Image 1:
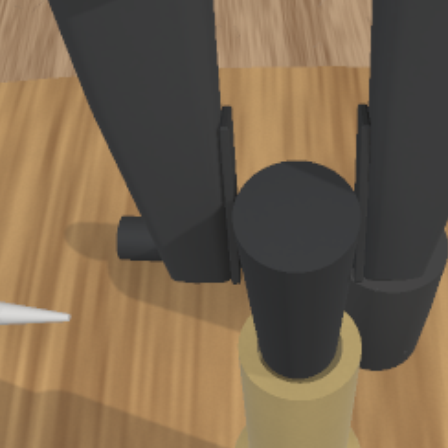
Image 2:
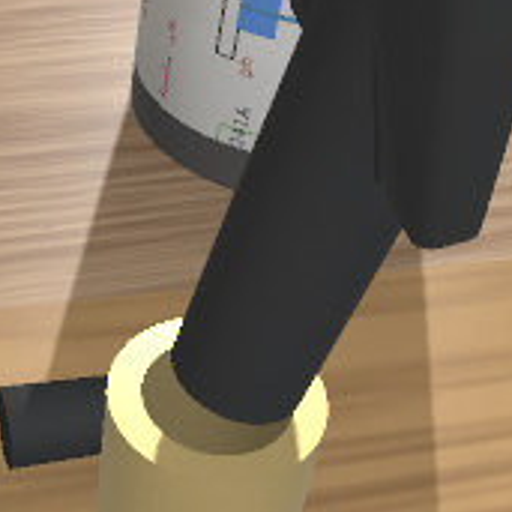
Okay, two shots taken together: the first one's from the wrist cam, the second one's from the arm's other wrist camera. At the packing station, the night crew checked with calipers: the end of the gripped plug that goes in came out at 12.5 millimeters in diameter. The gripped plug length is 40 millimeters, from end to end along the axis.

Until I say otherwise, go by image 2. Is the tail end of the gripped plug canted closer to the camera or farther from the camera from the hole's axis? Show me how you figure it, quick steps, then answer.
If it were straight, the gripped plug would be seen about 44° from end-on
It's seen about 48° from end-on
Its tail end leans 48 - 44 = 4° farther from the camera, so its bottom points closer to the camera
Answer: Farther

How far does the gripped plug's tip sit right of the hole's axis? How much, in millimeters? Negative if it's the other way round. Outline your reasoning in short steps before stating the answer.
Bottom at [237, 371], hole at [218, 395]
Gap along the axis ≈ 3.1 mm
Pushed straight in, it lands at [232, 396]
Its miss has a component of 14.6 px right
Scale that way ≈ 11.8 px/mm
Offset = 14.6 / 11.8 = 1.2 mm
Answer: +1.2

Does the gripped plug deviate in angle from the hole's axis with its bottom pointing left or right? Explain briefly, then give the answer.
Bottom at [237, 371]
20 mm back along its center line: [327, 189]
If it were straight, that would be at [275, 185]
The difference has a component of 51.7 px right
At about 13.6 px/mm, that's 51.7 / 13.6 = 3.8 mm
Its tail end leans asin(3.8 / 20) = 11° that way, so its bottom points left
Answer: Left

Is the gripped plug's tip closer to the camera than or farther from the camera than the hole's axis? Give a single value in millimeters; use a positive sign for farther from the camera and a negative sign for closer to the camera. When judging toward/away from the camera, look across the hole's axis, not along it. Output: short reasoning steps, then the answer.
Image 2: bottom at [237, 371], hole at [218, 395]
Image 1: bottom at [298, 341], hole at [299, 345]
Let g be the gap along the axis, d the offset away from image 2's camera, and s the offset to the right in image 2
s ≈ 1.2 mm
In image 2 it looks 2.3 mm out along the axis: 0.67 g + 0.74 d - 0.01 s = 2.3
In image 1 it looks -0.2 mm across the axis (right is positive): 0.93 d - 0.37 s = -0.2
Solving: g = 3.2 mm, d = 0.3 mm
Answer: +0.3
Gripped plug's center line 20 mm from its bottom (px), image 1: [297, 288]
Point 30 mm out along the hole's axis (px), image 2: [273, 108]
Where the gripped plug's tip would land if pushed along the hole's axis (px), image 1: [298, 352]
